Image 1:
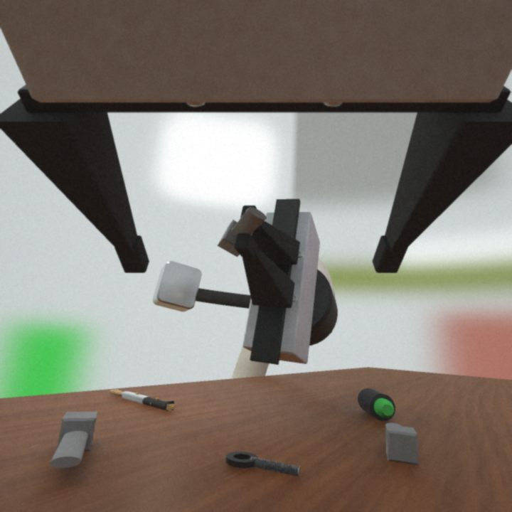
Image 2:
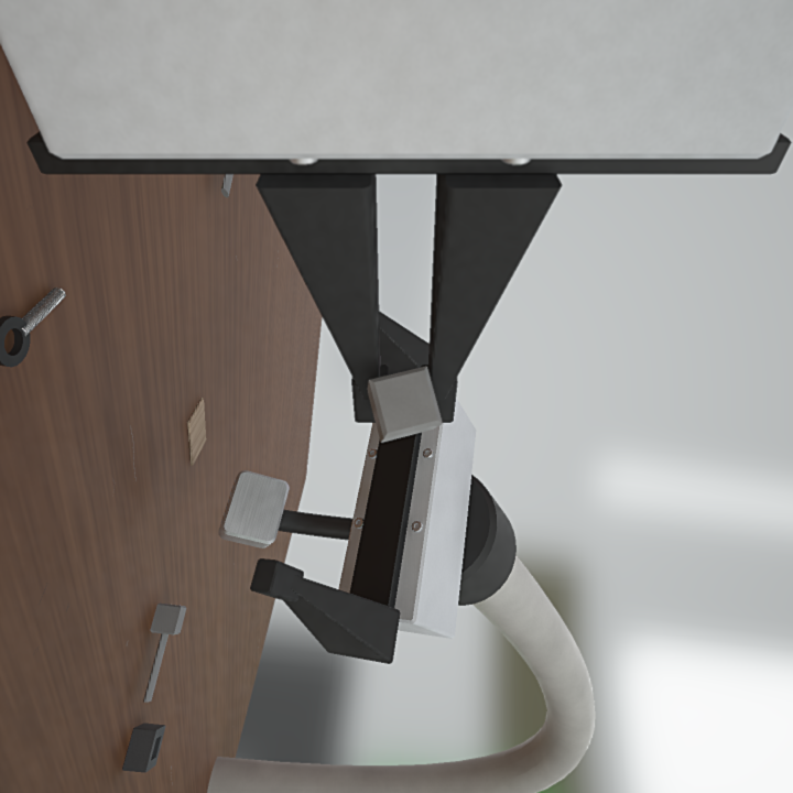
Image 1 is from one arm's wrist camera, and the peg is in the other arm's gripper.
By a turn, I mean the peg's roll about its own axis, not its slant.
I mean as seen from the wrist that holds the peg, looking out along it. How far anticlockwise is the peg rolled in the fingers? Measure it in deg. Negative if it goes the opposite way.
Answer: 15
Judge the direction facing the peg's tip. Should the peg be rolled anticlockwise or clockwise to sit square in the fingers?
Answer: anticlockwise
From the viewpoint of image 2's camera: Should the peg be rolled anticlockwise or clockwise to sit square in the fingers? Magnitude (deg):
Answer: clockwise, 15°
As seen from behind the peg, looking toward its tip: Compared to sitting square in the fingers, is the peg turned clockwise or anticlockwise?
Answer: anticlockwise
